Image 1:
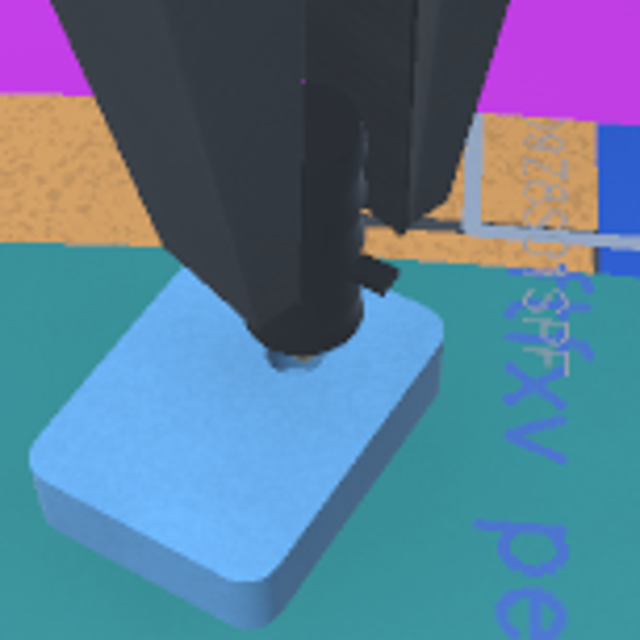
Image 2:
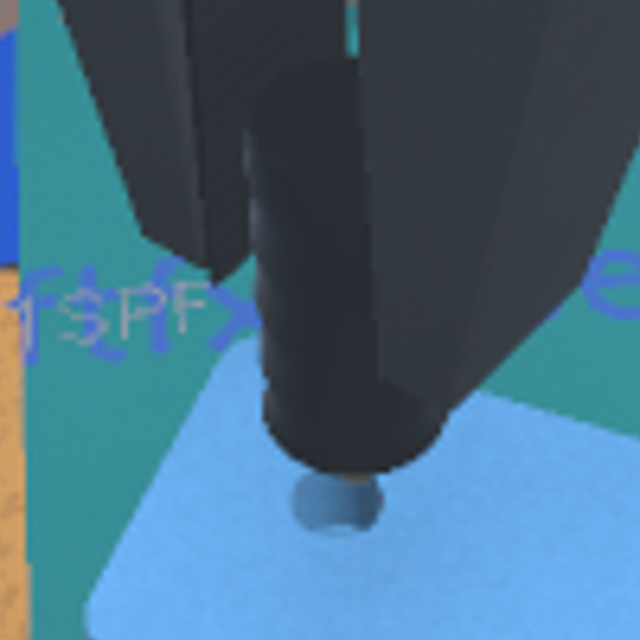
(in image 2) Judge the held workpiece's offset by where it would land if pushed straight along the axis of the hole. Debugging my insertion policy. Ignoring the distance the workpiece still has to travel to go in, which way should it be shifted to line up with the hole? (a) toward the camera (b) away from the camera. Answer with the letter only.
a
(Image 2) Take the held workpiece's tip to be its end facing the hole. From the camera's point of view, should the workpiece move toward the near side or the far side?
Toward the near side.
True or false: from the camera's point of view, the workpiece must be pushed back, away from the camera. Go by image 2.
False
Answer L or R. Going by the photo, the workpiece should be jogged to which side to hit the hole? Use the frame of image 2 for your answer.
L
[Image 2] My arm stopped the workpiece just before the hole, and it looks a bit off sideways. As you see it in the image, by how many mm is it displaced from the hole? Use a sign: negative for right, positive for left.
-1.4 mm
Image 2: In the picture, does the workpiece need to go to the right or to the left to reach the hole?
It needs to go to the left.
